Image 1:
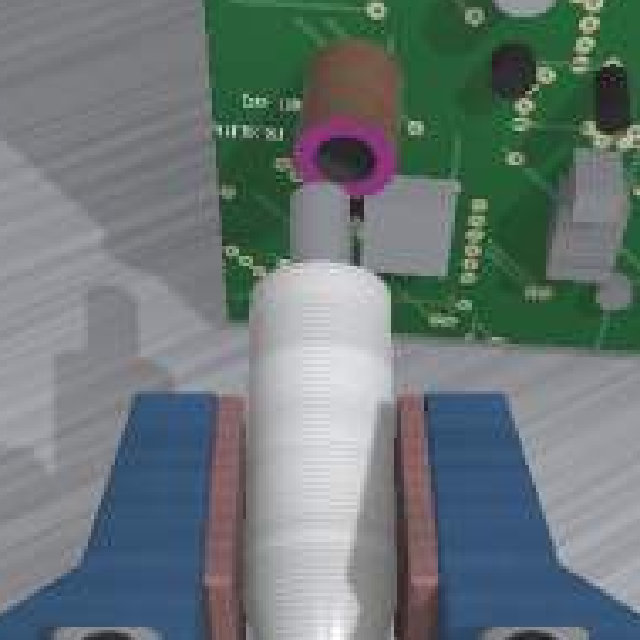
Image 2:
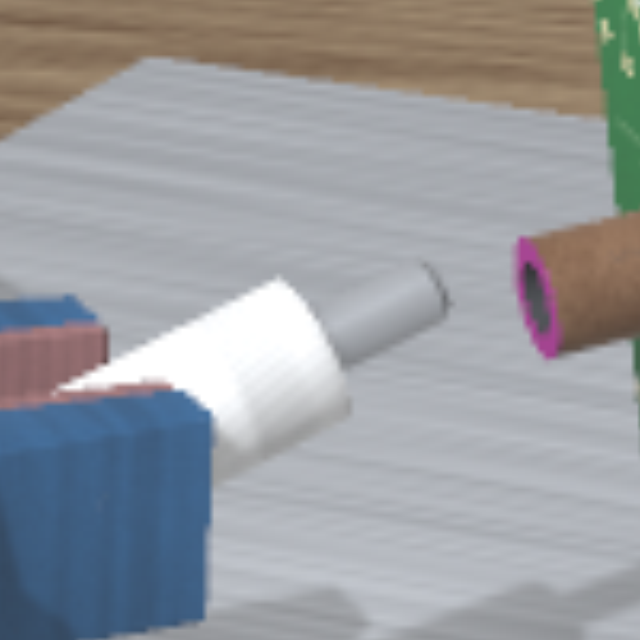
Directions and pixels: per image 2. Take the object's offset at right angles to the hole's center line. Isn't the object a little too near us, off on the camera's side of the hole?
No

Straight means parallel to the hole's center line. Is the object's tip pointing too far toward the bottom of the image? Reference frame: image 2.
No

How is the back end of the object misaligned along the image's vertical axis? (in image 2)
Tilted down

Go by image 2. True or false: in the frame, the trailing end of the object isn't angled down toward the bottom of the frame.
False

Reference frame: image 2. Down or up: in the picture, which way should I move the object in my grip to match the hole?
down

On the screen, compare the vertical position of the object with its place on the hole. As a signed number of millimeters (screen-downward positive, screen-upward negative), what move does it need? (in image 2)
+3 mm

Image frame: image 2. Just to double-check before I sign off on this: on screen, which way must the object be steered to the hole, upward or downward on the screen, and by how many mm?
Downward, 3 mm
